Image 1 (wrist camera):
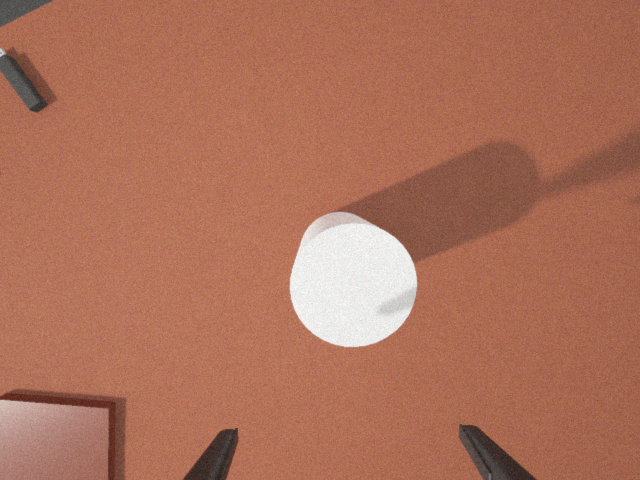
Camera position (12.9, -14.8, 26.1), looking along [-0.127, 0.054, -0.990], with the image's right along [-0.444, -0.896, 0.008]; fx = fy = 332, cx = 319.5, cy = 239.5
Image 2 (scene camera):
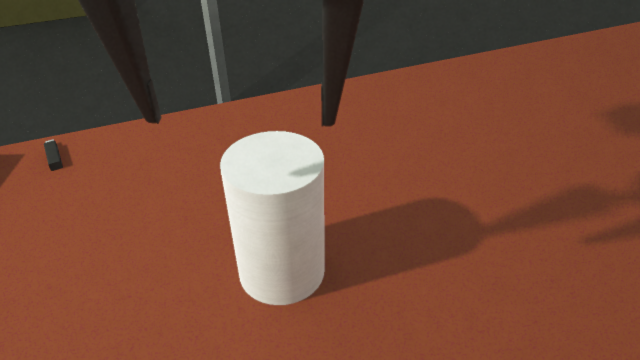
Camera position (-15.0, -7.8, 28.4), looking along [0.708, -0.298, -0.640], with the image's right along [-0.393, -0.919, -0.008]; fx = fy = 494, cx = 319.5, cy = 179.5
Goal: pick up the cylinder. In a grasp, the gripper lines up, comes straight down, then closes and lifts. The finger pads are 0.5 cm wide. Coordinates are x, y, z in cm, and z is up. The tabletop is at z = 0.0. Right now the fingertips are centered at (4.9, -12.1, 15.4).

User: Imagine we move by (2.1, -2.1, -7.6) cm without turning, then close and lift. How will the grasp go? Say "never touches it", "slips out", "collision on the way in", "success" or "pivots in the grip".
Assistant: success

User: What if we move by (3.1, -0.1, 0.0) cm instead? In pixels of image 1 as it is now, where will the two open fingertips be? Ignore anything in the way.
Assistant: (196, 359) and (424, 355)

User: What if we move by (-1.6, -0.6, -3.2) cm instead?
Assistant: (283, 407) and (454, 404)

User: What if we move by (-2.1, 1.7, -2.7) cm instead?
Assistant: (241, 443) and (416, 440)

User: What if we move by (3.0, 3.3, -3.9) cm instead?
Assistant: (163, 350) and (332, 347)

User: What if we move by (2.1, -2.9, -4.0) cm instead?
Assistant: (292, 308) and (461, 305)

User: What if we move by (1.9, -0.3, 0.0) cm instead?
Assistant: (218, 385) and (443, 381)

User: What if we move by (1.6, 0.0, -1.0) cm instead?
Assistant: (224, 380) and (430, 376)

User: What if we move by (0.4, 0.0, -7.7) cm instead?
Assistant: (266, 333) and (400, 331)
